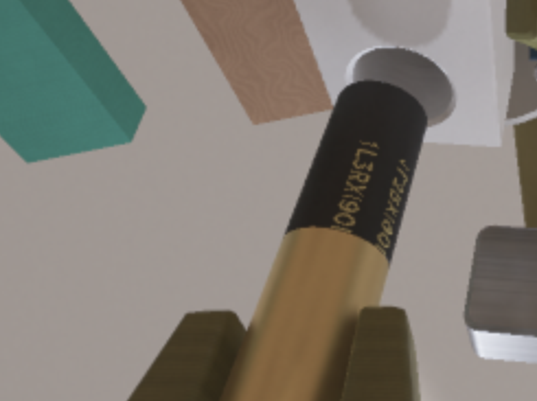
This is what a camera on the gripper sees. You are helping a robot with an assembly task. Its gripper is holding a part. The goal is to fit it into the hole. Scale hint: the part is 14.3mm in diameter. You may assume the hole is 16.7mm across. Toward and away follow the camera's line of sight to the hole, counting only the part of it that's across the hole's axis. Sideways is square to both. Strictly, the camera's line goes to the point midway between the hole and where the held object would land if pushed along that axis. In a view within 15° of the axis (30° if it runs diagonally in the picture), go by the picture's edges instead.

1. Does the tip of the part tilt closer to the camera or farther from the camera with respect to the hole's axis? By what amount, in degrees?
0°
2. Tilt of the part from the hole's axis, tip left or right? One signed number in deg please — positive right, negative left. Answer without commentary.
0
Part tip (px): [382, 112]
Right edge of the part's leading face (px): [426, 127]
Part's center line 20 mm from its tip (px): [349, 216]
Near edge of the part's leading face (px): [392, 82]
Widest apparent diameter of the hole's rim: 104 px
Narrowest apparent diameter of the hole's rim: 70 px
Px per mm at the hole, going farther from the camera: 4.2
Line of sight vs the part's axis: 49°
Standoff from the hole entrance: 6.4 mm
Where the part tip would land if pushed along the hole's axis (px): [392, 84]
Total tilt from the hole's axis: 0°
